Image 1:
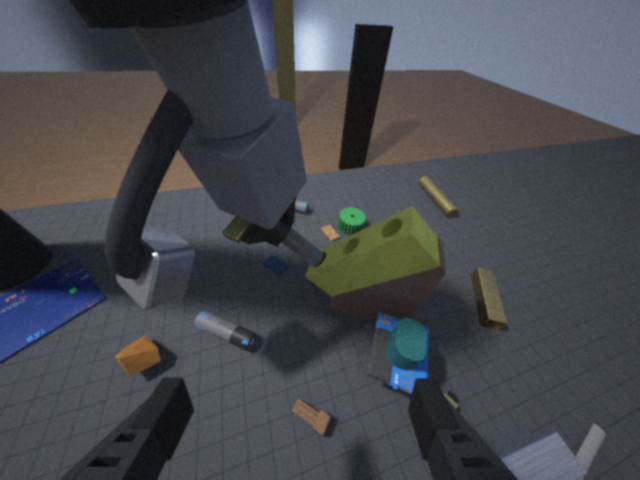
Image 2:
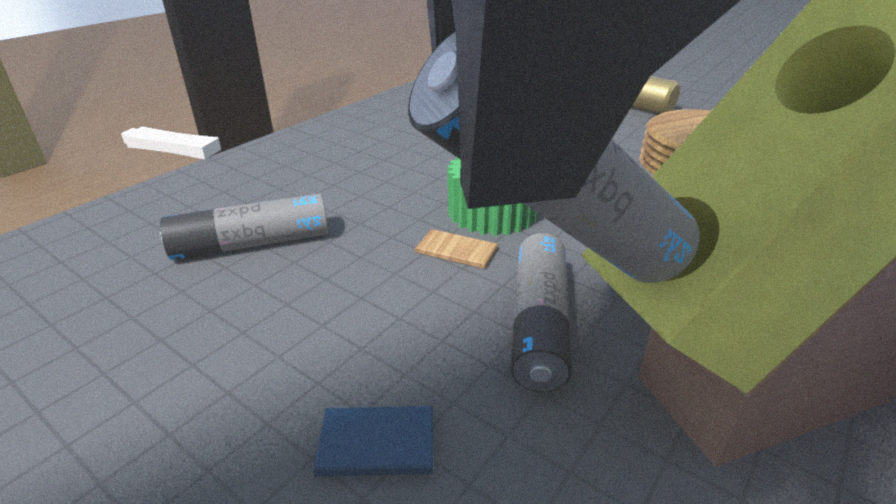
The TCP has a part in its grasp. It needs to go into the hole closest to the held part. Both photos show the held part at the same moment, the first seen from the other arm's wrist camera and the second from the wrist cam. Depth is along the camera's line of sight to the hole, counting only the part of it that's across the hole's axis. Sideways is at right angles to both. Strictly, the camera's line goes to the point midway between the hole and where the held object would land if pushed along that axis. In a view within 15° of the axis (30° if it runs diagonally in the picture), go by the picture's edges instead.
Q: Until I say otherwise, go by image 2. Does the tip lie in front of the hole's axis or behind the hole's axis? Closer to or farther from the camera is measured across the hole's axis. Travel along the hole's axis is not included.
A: Behind
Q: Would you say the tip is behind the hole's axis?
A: Yes
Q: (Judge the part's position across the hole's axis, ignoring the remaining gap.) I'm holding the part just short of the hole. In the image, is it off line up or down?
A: down
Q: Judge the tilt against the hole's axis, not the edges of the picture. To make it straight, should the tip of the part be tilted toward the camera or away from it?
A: The tip should be tilted 2° toward the camera.
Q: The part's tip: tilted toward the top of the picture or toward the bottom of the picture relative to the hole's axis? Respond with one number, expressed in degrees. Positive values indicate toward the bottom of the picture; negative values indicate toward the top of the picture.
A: 0
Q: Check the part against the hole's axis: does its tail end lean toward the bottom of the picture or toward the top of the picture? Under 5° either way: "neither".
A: neither
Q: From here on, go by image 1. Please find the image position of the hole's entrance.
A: (319, 259)
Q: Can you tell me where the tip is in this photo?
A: (317, 259)
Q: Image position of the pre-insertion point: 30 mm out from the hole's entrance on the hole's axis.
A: (299, 242)
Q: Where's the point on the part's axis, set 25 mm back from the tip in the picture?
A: (300, 245)
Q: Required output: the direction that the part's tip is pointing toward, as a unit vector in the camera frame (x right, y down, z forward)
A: [0.70, 0.59, 0.39]
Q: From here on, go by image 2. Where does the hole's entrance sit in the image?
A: (671, 238)
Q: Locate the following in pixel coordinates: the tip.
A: (657, 244)
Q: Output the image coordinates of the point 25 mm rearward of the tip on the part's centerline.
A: (595, 194)
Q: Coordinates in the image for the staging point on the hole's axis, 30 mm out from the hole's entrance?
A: (594, 170)
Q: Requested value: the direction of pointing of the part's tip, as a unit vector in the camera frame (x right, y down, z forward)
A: [0.70, 0.37, 0.61]
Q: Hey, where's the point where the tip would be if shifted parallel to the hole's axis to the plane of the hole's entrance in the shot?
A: (659, 245)
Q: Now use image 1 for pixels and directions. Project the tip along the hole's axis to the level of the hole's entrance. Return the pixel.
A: (318, 259)
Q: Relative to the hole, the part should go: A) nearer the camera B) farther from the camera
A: A
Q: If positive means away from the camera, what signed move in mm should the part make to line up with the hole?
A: -2.7 mm
